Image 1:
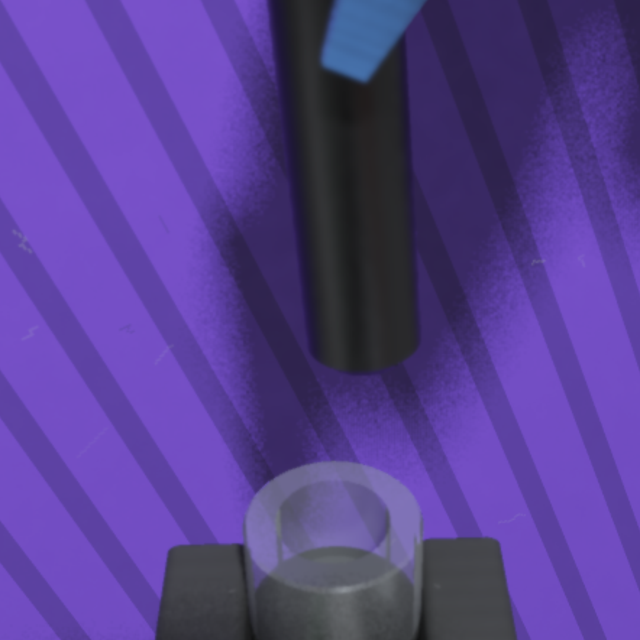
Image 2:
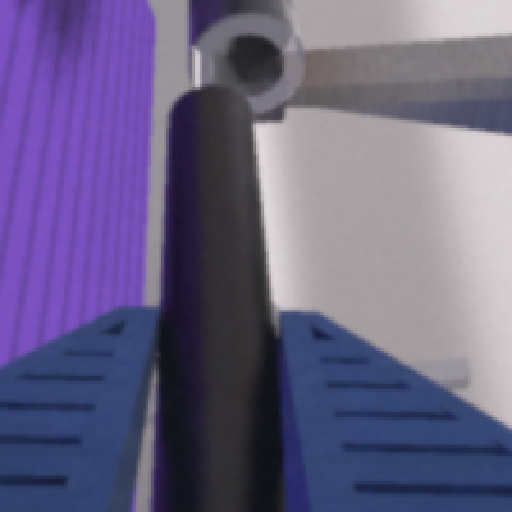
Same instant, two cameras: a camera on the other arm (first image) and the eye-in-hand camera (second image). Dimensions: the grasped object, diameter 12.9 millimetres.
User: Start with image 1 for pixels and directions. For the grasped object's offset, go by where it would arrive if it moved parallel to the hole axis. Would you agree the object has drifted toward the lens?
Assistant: No
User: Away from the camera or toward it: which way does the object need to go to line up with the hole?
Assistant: toward
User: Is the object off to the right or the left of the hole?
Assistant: It's off to the right.
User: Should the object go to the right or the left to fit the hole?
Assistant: It should go to the left.
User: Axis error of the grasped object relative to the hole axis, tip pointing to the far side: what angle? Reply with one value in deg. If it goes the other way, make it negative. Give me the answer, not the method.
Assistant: 0
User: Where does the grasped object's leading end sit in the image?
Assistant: [365, 351]
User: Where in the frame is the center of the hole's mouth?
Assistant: [332, 519]
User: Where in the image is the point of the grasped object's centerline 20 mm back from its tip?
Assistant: [351, 193]
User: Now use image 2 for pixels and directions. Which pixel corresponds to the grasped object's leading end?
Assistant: [210, 111]
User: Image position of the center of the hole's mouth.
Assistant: [247, 66]
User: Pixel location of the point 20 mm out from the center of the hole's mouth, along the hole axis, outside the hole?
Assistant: [256, 139]
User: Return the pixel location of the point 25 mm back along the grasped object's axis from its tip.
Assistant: [214, 246]
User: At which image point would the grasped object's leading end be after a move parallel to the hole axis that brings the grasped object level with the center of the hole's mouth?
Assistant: [207, 46]
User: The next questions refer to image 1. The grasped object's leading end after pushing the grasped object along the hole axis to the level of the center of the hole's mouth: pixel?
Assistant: [366, 476]
